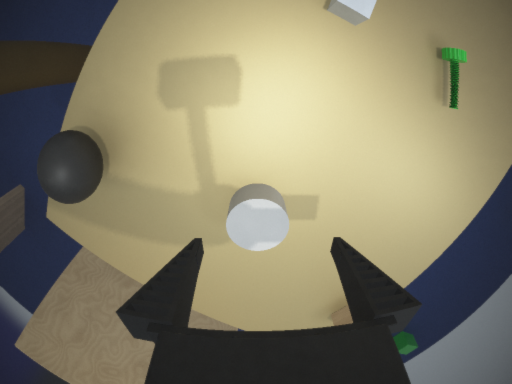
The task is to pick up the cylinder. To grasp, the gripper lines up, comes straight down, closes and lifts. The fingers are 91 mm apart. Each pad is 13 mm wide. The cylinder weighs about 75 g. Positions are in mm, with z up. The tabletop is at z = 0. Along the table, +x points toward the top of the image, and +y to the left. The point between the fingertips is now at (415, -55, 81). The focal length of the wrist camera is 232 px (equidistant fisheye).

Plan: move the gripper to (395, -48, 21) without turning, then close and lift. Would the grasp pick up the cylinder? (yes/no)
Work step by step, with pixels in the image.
Open fingertips: (210, 221) and (304, 221)
Their height above the table: 21 mm
Way in: clear.
The fingers overlap it by 12 mm from their tips.
Width at the pads: 56 mm
Once gripped, the pads press on it head-on.
Weight: about 75 g
Center of mass: (257, 217), 2 mm horizontally from the middle of where it's gripped
The pads can hold that.
Answer: yes

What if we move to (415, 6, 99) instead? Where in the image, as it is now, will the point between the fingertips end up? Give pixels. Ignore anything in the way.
(175, 261)

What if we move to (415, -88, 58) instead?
(308, 226)

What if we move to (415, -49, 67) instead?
(260, 233)

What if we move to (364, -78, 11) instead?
(285, 240)

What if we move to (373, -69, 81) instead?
(284, 285)

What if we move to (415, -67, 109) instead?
(290, 274)

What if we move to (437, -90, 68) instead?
(317, 208)
